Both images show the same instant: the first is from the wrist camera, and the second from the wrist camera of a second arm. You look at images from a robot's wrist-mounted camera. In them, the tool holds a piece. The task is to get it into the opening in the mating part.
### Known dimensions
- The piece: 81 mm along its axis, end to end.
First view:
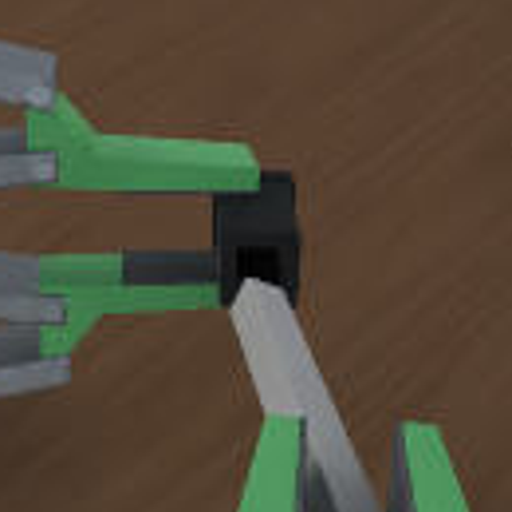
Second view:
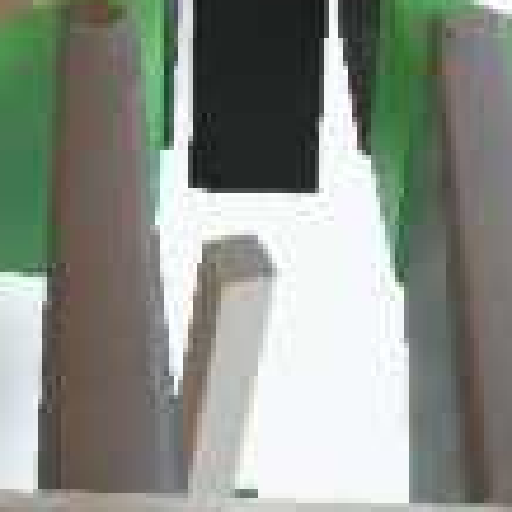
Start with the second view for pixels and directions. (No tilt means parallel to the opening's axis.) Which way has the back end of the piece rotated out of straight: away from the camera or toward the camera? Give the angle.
Away from the camera, 8°
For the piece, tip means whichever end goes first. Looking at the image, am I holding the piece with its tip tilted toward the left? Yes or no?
No
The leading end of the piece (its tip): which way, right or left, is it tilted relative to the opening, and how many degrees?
Right, 6°
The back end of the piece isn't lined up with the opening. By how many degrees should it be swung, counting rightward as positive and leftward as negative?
+6°
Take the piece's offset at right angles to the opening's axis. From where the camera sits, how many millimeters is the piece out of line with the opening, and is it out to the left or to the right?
1.1 mm, to the left
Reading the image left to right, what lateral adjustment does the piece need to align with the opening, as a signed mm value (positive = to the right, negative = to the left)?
+1.1 mm
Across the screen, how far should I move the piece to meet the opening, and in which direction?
1.1 mm to the right
